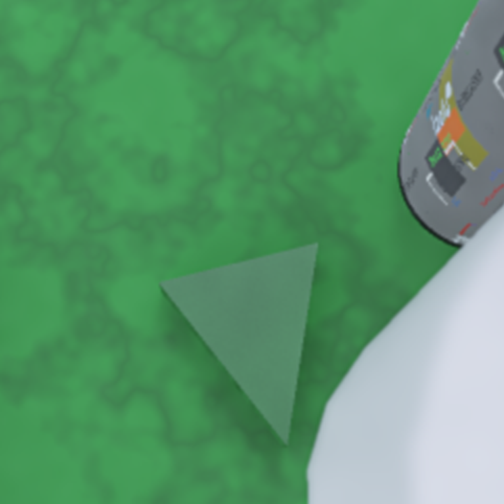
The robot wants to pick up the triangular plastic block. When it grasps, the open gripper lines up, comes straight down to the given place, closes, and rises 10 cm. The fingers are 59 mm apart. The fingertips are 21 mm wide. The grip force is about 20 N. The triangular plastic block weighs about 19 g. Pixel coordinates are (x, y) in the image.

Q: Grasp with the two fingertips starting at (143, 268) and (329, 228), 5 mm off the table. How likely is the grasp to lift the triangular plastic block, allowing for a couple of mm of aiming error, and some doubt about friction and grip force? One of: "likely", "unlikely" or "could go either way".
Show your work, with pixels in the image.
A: Way in: clear.
The fingers overlap it by 10 mm from their tips.
Width at the pads: 48 mm
Once gripped, the pads press on it head-on.
Weight: about 19 g
Center of mass: (253, 326), 18 mm horizontally from the middle of where it's gripped
The pads can hold that.
Answer: likely
